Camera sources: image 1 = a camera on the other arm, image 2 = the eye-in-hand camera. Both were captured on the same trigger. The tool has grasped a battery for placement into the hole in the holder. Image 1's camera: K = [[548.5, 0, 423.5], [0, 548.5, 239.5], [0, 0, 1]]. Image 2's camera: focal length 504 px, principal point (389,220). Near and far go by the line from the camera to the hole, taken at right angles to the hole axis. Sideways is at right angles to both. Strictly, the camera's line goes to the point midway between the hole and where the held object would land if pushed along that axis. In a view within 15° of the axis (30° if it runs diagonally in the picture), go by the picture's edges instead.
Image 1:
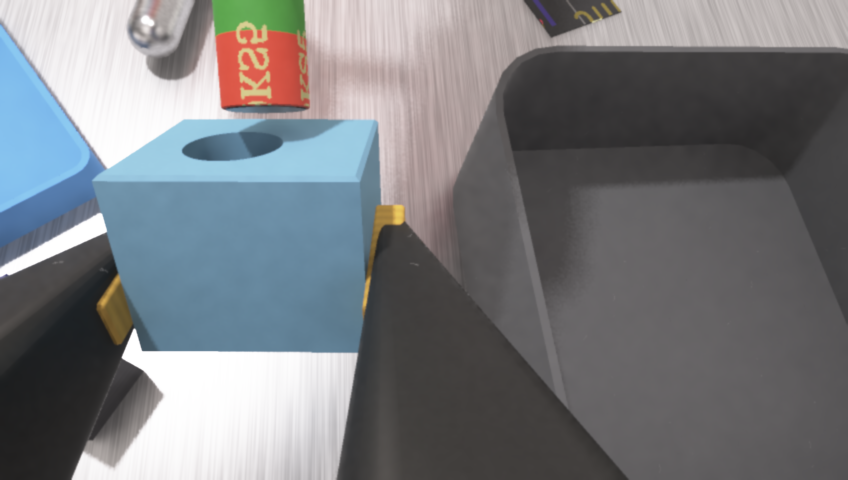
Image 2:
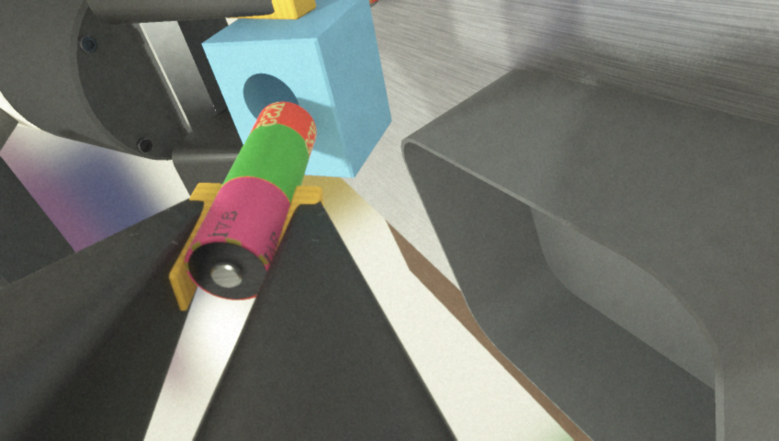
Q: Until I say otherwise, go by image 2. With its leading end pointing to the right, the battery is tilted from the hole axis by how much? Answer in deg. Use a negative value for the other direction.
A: -9
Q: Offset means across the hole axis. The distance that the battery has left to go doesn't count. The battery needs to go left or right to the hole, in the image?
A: Left
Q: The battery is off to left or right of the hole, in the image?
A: Right
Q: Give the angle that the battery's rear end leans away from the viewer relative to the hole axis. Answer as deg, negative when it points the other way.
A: -16
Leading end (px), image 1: (266,110)
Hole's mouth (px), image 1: (233,145)
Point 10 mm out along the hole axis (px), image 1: (223,82)
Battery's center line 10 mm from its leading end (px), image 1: (262,47)
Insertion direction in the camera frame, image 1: [0.00, 0.89, 0.45]
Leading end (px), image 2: (287,128)
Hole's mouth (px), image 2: (271,103)
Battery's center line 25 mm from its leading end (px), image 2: (263,186)
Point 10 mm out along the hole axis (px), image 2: (249,123)
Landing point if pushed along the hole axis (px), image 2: (295,119)
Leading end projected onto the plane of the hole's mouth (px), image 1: (269,135)
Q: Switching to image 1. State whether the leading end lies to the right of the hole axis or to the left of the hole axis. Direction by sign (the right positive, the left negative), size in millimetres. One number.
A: 5.9
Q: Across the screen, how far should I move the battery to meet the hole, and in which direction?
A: 5.9 mm to the left
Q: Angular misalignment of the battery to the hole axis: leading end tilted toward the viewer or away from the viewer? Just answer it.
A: Toward
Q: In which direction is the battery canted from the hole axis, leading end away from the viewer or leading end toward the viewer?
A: Toward
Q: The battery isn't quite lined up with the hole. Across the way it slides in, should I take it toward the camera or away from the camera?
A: toward
